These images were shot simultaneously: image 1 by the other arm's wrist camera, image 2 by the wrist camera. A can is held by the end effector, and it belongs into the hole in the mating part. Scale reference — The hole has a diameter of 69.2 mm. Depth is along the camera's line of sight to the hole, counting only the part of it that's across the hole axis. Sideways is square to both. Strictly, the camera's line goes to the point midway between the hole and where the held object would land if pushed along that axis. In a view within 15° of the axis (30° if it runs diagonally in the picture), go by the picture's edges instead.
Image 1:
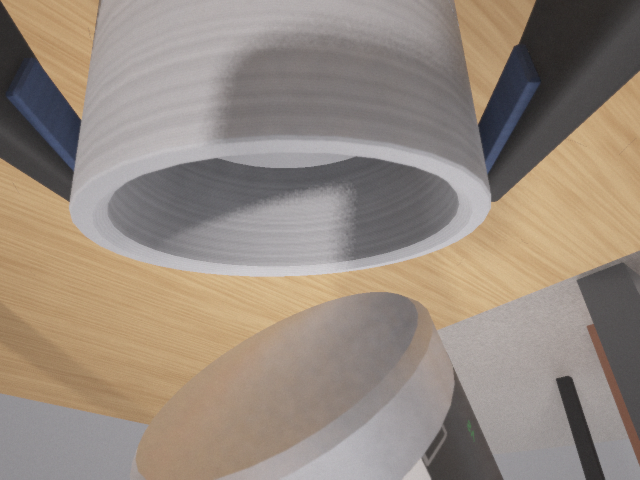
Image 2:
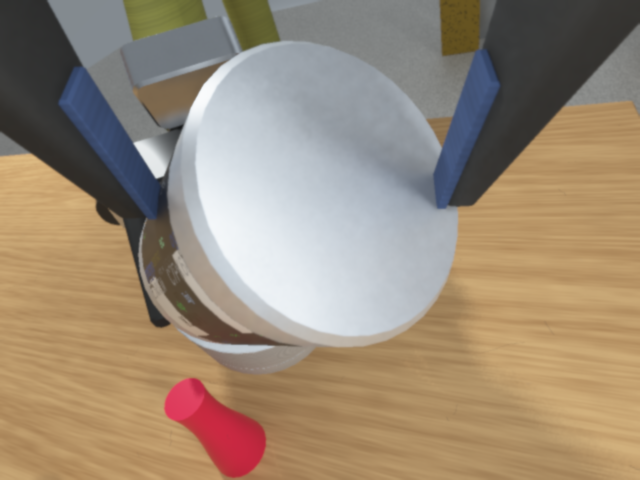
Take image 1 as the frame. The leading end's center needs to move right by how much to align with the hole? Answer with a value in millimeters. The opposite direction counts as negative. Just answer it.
2.7
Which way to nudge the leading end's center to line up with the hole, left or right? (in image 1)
right
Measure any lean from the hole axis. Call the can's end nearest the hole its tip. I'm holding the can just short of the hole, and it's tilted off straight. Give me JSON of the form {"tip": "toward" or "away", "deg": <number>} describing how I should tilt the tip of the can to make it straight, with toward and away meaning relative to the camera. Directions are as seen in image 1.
{"tip": "away", "deg": 22}
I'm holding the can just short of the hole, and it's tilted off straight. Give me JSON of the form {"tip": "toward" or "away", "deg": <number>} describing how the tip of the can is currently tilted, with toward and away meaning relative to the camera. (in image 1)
{"tip": "toward", "deg": 22}
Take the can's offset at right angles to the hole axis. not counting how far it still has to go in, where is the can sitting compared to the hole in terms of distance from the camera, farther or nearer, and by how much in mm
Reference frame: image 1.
farther, 7.9 mm
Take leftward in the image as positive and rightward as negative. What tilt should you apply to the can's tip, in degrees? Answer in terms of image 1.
-24°
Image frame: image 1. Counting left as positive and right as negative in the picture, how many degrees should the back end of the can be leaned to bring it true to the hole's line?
24°
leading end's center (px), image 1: (280, 362)
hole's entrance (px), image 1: (290, 238)
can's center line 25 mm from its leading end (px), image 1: (329, 460)
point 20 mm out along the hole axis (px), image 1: (292, 335)
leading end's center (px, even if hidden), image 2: (232, 255)
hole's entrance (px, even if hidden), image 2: (246, 263)
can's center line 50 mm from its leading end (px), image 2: (285, 222)
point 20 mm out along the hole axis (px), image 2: (237, 242)
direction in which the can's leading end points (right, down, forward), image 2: [-0.48, 0.22, 0.85]
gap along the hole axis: 25.1 mm
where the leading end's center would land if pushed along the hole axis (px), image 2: (244, 280)
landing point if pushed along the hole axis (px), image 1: (277, 249)
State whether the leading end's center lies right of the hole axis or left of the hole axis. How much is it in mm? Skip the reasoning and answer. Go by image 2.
left, 4.0 mm
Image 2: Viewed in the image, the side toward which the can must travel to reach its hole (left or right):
Right
